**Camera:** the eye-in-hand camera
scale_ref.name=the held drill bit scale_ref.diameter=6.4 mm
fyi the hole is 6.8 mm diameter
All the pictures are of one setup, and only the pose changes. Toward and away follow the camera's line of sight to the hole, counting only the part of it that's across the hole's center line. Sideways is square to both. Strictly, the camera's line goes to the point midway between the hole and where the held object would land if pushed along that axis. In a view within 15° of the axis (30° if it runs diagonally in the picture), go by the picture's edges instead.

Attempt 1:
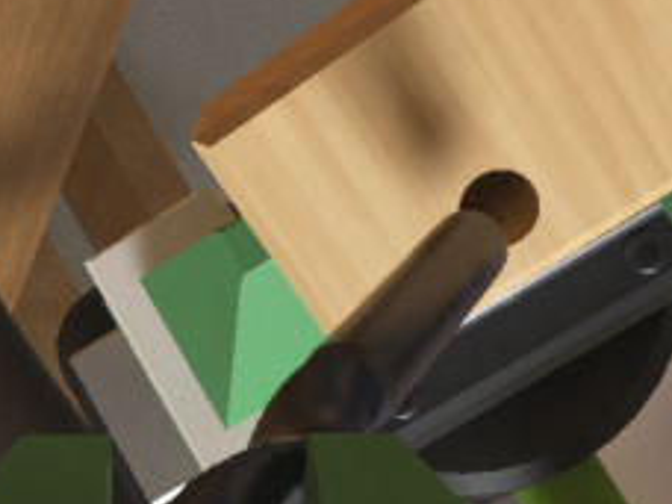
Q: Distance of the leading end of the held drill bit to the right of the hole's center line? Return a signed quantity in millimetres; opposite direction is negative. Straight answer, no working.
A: -3.4
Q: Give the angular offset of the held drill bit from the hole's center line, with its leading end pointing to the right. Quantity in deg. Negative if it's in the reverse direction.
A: 20
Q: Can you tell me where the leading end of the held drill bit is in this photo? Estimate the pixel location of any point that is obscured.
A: (470, 246)
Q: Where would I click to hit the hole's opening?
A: (499, 209)

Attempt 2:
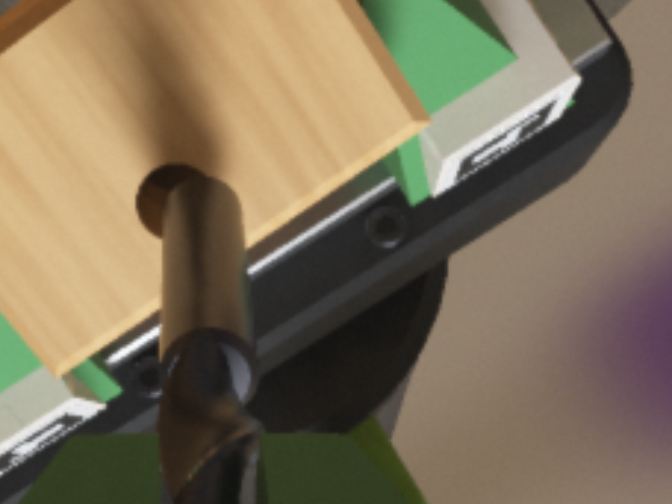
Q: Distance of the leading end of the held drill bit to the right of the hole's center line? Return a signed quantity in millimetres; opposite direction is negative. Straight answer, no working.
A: 2.2
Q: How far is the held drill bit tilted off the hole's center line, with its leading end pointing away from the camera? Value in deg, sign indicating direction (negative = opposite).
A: -4
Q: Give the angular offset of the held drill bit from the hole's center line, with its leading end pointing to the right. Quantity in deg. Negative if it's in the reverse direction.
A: 1
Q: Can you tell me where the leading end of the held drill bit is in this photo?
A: (203, 211)
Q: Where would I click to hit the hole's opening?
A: (175, 203)

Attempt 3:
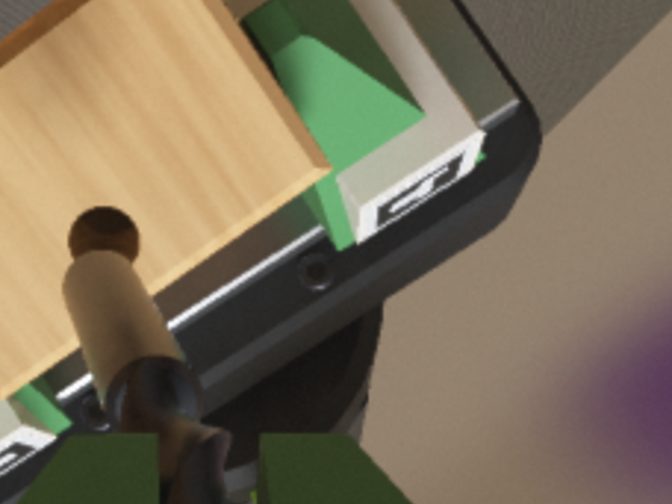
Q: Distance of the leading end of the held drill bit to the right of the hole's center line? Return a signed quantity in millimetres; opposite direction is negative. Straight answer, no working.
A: 0.1
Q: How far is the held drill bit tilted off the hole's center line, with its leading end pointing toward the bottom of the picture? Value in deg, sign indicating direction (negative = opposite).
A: 1
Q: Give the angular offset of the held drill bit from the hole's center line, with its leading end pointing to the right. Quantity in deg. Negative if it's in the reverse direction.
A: -9
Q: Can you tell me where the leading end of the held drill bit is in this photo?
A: (100, 286)
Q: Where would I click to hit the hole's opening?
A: (104, 241)

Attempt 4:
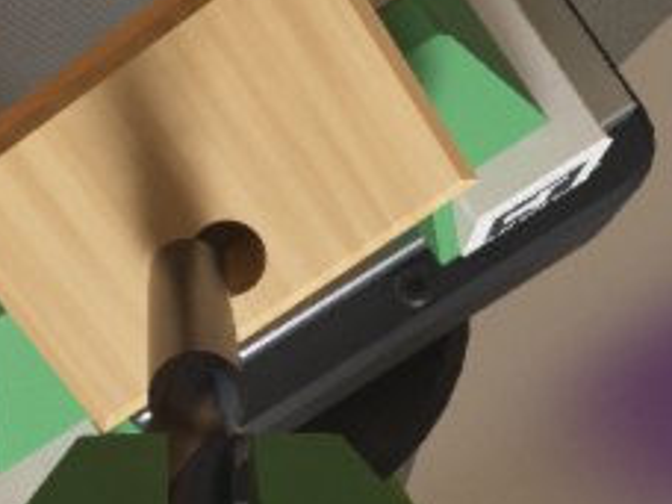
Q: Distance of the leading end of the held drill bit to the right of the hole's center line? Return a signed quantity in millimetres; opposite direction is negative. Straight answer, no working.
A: -3.5
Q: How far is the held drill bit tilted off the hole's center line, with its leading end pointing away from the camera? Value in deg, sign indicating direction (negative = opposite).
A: 0
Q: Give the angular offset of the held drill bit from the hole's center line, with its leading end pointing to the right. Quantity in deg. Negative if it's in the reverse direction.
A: 0
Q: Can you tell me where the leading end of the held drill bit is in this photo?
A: (186, 274)
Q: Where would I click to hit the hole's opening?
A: (227, 259)
